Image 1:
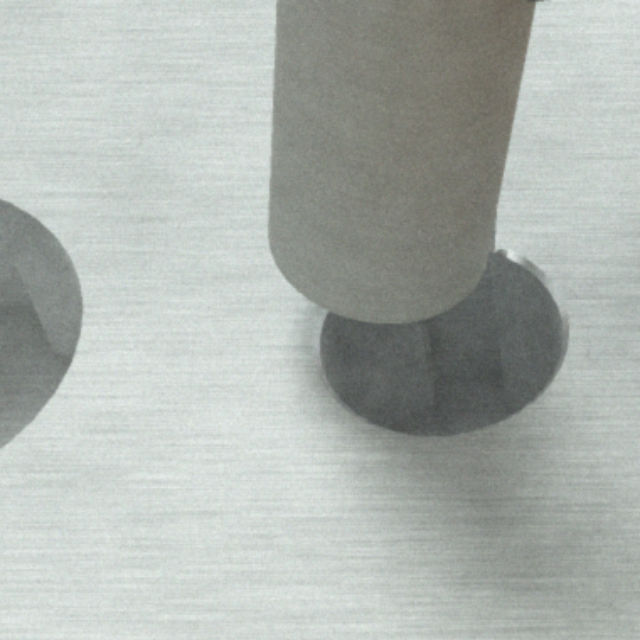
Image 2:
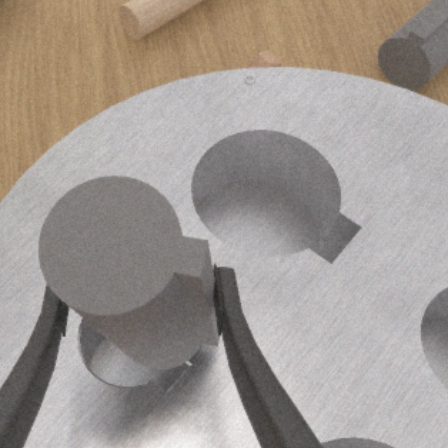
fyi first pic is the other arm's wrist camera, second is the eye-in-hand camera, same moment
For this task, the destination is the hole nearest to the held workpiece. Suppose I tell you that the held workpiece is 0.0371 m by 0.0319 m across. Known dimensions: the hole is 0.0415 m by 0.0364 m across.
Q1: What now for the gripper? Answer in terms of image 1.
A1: Swing the held workpiece's tail end 12° left, pivoting on its leading end. Roll it 29° clockwise, as seen from its tail end. Shift the held workpiece 6.5 mm right and 9.9 mm to the near side. Then slide it straight in.
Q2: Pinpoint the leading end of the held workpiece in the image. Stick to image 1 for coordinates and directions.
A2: [379, 238]
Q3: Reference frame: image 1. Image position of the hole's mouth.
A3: [441, 333]
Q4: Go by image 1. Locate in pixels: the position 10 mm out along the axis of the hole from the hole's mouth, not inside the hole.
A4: [434, 289]
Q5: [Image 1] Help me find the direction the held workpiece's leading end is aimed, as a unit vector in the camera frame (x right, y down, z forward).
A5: [-0.21, 0.55, 0.81]
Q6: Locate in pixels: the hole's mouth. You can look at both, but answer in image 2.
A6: [129, 337]
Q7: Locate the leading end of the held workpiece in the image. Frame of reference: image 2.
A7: [161, 324]
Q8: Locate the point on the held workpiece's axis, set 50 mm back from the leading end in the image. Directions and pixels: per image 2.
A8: [139, 290]
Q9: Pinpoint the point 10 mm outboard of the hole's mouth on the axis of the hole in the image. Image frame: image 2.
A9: [127, 327]
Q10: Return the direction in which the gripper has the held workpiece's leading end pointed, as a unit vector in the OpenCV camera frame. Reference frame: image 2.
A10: [0.14, 0.32, 0.94]
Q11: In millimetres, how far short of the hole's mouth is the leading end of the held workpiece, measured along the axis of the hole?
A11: 11.7 mm
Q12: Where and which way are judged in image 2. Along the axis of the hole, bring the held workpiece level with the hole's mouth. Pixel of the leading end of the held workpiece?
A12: [161, 335]
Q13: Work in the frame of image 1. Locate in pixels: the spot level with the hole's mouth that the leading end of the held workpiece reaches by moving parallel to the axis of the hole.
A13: [389, 290]
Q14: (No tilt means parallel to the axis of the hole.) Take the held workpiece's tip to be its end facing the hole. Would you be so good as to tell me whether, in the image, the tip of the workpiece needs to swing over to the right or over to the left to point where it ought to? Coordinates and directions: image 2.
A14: It needs to swing 8° over to the left.
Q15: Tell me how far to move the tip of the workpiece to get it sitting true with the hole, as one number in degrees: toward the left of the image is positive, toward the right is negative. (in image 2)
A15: 8°
